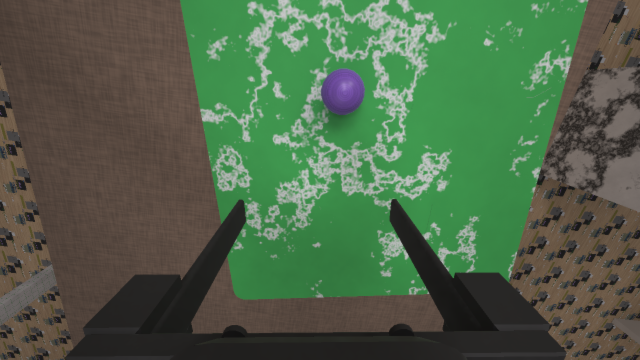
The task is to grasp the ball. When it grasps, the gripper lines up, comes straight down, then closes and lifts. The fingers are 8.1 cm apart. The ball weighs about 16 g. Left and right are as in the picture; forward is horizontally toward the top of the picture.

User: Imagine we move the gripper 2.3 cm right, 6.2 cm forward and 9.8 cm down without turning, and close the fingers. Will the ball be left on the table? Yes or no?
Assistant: No
